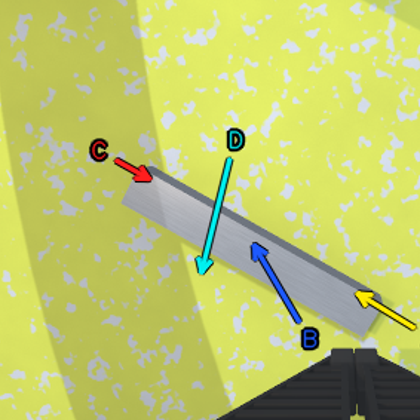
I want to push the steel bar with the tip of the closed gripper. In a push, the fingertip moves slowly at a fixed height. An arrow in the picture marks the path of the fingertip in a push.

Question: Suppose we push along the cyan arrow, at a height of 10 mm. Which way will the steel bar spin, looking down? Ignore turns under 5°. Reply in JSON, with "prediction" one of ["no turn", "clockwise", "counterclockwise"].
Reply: {"prediction": "counterclockwise"}
